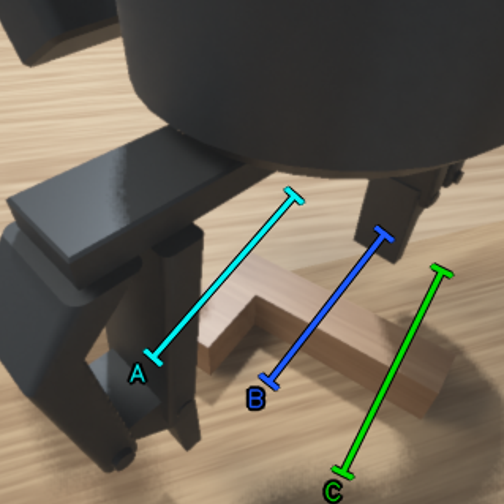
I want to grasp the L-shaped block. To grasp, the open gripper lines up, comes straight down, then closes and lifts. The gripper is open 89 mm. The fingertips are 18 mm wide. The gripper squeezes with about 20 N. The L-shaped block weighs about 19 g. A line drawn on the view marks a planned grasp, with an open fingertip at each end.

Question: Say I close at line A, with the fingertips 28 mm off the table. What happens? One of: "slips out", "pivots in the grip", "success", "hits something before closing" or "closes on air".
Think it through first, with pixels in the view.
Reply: Open fingertips: (153, 357) and (294, 195)
Way in: clear.
Between the pads: nothing. They close 10 mm short of it.
Answer: closes on air
